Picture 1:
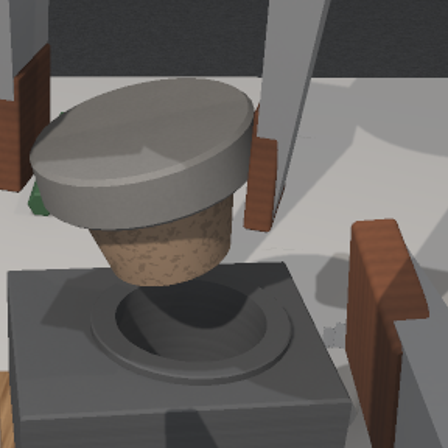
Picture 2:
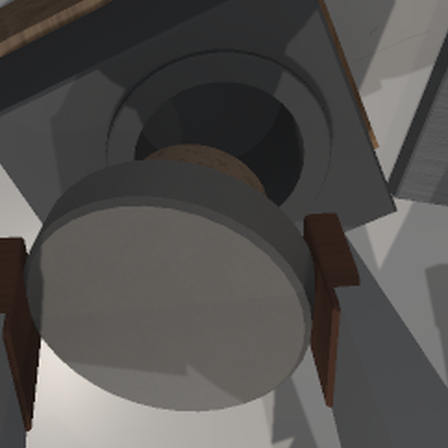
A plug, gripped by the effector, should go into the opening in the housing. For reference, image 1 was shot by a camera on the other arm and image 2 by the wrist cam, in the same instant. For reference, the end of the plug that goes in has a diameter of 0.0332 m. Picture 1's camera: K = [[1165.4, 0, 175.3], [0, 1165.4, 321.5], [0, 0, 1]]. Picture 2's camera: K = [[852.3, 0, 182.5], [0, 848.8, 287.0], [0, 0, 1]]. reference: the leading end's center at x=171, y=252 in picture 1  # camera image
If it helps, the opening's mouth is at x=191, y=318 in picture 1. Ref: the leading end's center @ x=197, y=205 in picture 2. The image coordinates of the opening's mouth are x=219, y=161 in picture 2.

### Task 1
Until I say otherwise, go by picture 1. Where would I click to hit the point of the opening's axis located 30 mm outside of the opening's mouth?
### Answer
x=200, y=197

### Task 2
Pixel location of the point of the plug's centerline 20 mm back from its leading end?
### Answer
x=150, y=170

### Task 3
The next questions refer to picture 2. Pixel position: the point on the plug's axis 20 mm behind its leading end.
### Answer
x=175, y=276

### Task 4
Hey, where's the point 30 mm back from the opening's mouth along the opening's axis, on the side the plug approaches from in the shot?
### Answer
x=235, y=247

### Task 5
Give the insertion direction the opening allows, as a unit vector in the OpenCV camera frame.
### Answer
[-0.06, -0.61, 0.79]

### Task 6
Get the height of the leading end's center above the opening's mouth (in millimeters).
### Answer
15.8 mm

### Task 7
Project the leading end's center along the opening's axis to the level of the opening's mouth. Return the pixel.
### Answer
x=191, y=163

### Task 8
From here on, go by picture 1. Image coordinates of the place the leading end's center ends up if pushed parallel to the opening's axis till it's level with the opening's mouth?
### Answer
x=166, y=313

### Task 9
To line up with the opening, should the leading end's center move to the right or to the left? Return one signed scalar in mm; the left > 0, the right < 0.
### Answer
-5.5

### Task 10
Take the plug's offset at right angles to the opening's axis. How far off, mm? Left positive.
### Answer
5.5 mm

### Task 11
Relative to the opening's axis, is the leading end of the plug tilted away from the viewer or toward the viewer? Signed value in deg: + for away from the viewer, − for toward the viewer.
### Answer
+1.7

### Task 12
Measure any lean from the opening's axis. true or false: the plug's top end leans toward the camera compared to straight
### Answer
true

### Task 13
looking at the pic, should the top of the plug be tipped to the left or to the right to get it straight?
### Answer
right

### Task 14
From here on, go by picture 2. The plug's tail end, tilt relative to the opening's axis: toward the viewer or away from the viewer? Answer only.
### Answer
away

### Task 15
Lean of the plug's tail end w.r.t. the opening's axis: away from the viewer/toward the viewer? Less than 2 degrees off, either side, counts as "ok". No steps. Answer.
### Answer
away
